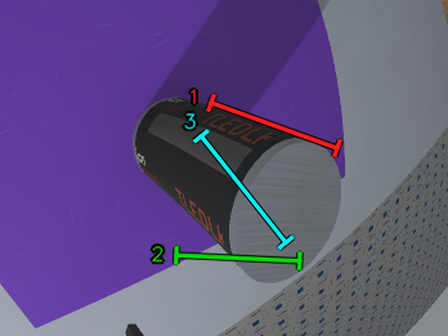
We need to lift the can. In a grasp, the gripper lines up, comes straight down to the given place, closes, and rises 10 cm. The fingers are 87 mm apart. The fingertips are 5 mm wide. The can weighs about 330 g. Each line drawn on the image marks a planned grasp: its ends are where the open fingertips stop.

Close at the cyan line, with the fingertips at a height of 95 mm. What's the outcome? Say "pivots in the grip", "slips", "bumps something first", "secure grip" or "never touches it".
secure grip
